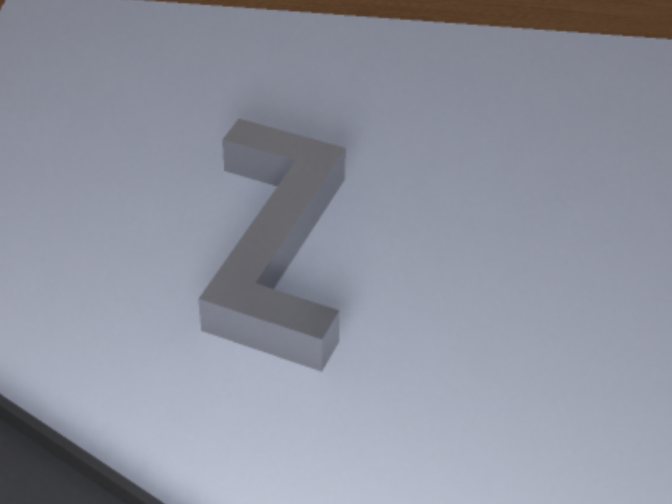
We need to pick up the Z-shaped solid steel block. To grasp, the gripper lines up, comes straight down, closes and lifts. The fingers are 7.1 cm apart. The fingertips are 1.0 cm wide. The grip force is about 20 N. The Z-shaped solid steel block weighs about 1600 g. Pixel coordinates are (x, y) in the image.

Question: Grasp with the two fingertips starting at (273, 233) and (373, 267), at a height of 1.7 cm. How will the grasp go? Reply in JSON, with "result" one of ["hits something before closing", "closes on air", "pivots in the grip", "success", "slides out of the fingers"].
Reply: {"result": "hits something before closing"}
